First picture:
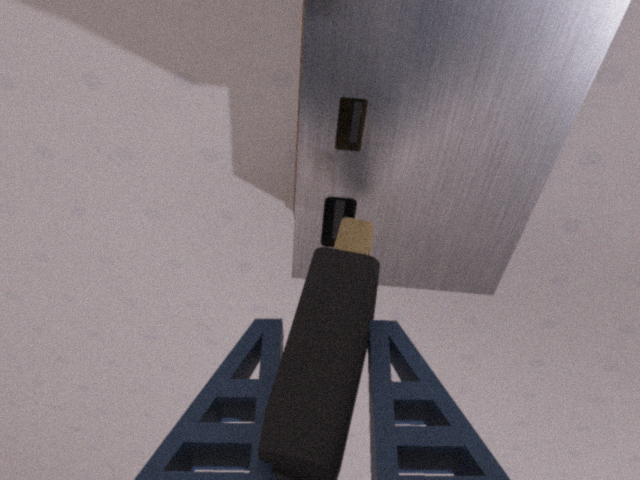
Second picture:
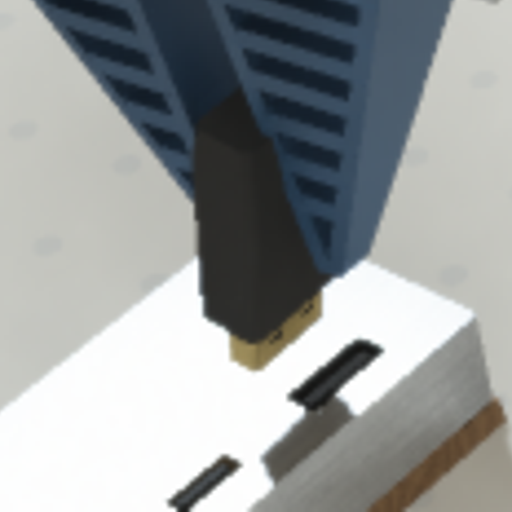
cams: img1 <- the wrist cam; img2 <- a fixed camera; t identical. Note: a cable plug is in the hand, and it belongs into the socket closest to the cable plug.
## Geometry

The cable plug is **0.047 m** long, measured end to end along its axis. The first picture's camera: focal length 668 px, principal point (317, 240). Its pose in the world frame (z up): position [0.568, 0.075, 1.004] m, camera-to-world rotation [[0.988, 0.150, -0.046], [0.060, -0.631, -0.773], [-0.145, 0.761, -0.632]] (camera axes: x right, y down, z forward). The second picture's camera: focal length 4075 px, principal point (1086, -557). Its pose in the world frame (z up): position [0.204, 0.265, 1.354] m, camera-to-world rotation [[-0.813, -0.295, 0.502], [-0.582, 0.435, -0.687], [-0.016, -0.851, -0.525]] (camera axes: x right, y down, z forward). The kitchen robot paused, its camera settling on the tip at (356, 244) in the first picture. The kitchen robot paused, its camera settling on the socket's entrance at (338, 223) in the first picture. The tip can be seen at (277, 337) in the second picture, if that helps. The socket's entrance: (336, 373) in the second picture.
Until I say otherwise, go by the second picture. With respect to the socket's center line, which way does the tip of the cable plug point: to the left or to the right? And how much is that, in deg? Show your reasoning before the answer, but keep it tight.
Tip at (277, 337)
30 mm back along its center line: (270, 190)
If it were straight, that would be at (240, 180)
The difference has a component of 27.0 px to the right
At about 7.04 px/mm, that's 27.0 / 7.04 = 3.8 mm
Its rear end leans asin(3.8 / 30) = 7° that way, so its tip points to the left
So: Left, 7°

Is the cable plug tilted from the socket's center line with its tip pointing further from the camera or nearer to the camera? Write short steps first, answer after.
Tip at (277, 337)
30 mm back along its center line: (270, 190)
If it were straight, that would be at (240, 180)
The difference has a component of 14.6 px nearer to the camera
At about 4.16 px/mm, that's 14.6 / 4.16 = 3.5 mm
Its rear end leans asin(3.5 / 30) = 7° that way, so its tip points further from the camera
So: Further

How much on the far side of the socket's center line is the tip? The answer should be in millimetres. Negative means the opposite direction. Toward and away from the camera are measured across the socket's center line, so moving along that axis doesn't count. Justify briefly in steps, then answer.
The second picture: tip at (277, 337), socket at (336, 373)
The first picture: tip at (356, 244), socket at (338, 223)
Let g be the gap along the axis, d the offset away from the second picture's camera, and s the offset to the right in the second picture
s ≈ -7.3 mm
In the second picture it looks 7.4 mm out along the axis: 0.77 g + 0.64 d = 7.4
In the first picture it looks 3.8 mm across the axis (right is positive): 0.78 d - 0.63 s = 3.8
Solving: g = 10.5 mm, d = -1.0 mm
So: -1.0
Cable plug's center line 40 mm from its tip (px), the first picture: (306, 437)
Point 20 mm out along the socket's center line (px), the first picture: (333, 301)
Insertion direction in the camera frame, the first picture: [0.06, -0.77, 0.63]
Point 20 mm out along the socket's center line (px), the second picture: (313, 271)
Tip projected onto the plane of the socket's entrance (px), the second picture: (289, 390)
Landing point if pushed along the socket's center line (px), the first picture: (357, 204)

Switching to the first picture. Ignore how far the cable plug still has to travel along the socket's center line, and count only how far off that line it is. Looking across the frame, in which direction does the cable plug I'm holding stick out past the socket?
To the right.

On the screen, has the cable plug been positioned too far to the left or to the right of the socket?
It has been positioned too far to the right.

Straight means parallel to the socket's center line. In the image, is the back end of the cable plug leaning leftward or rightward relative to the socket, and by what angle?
Leftward, 10°

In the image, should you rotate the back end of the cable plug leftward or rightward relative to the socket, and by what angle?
Rightward, 10°
